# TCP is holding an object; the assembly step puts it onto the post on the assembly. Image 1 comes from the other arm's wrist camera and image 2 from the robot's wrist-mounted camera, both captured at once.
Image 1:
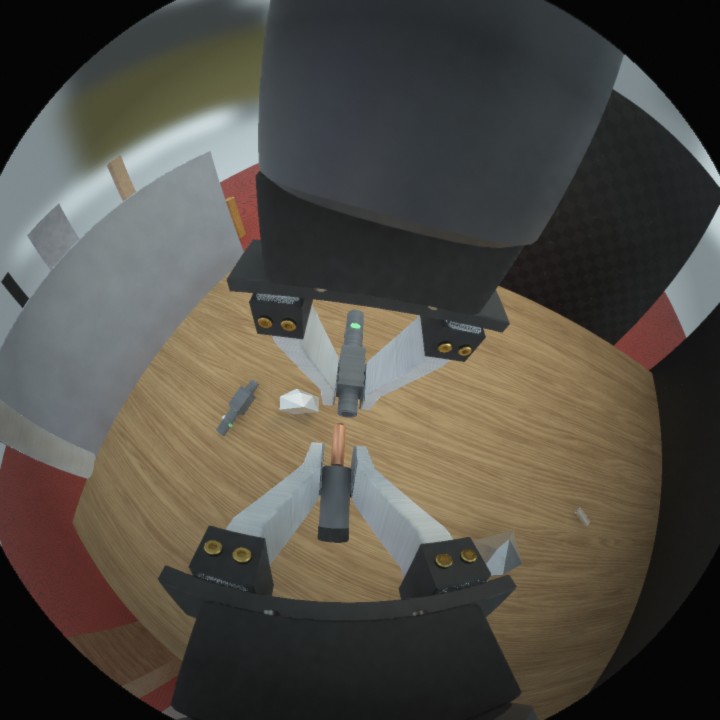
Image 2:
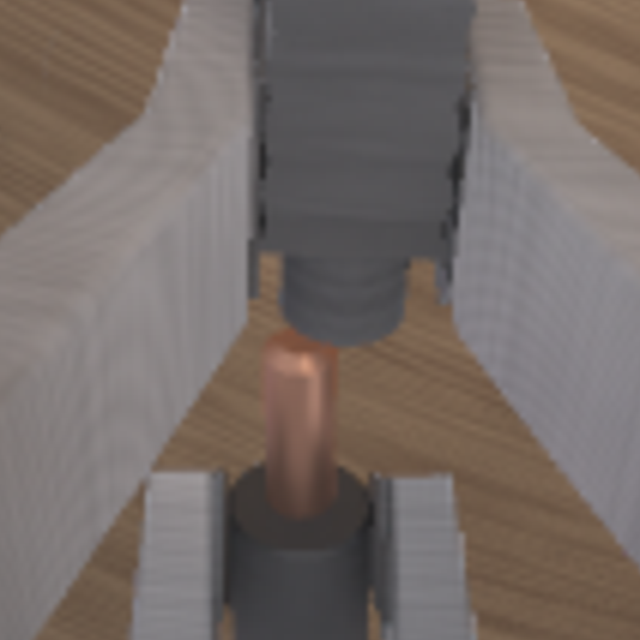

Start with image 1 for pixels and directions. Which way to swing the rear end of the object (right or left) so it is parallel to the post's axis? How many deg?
Left, 1°
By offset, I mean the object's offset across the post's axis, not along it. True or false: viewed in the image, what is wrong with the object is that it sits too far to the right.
True
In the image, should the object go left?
Yes
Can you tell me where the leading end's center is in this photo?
(347, 414)
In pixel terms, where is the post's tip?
(339, 424)
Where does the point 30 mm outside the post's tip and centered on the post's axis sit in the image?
(343, 375)
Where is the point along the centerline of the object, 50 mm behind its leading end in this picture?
(353, 340)
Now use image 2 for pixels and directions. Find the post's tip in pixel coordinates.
(300, 340)
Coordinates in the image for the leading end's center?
(341, 307)
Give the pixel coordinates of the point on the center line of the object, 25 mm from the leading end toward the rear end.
(357, 79)
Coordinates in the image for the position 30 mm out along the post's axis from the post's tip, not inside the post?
(306, 73)
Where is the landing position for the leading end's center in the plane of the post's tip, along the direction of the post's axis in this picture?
(340, 351)
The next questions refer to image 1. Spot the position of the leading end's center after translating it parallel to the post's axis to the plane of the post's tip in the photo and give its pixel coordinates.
(346, 424)
